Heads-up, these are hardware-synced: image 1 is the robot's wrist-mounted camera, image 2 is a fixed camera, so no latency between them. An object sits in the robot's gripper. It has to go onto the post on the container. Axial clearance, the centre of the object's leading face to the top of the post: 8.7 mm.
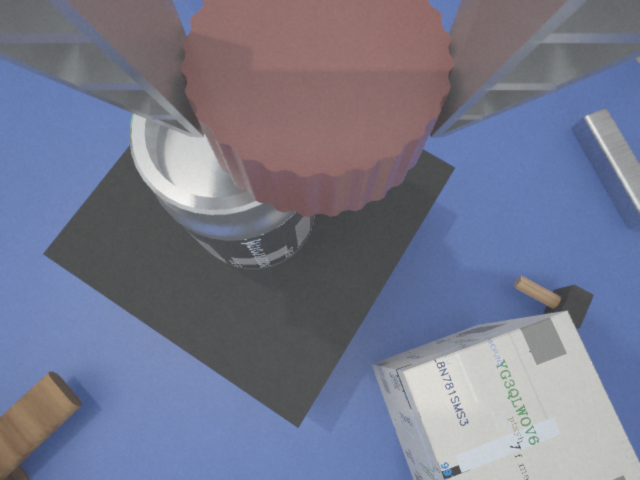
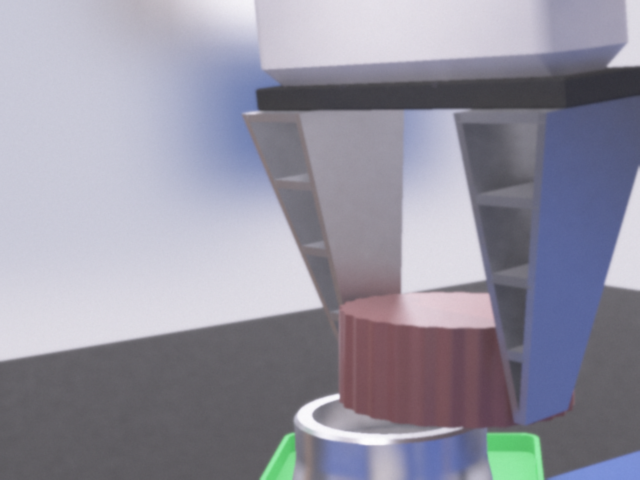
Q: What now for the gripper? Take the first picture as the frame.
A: Swing the object's top 3 degrees toward the viewer, pivoting on its leading end. Move the object 26.3 mm to the left and 6.4 mm away from the viewer. Then push it straight on.
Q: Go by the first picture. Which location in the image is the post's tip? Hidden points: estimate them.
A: (219, 126)
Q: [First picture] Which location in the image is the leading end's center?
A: (317, 113)
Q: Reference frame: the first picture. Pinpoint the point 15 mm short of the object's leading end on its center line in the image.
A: (317, 75)
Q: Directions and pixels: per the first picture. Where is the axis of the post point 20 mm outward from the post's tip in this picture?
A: (201, 84)
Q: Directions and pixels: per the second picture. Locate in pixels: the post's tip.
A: (389, 412)
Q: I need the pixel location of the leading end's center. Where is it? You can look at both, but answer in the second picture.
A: (455, 399)
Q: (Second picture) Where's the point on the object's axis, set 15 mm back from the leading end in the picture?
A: (456, 339)
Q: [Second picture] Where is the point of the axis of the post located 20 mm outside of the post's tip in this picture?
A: (387, 337)
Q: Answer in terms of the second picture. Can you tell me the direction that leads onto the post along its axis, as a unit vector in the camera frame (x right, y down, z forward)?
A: [0.04, 0.99, 0.13]
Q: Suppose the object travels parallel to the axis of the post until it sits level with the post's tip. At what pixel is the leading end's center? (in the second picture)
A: (456, 434)
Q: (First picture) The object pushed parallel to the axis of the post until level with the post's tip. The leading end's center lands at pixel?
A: (316, 129)
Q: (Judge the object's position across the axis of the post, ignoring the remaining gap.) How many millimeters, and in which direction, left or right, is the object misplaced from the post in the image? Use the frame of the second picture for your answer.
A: 16.6 mm, right
